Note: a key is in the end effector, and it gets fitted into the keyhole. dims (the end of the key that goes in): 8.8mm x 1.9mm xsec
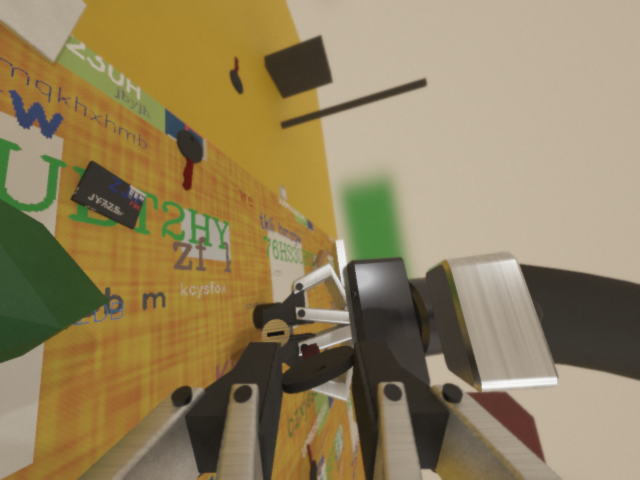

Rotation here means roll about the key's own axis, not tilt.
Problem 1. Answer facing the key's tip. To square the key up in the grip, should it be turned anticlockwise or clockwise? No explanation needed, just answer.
anticlockwise
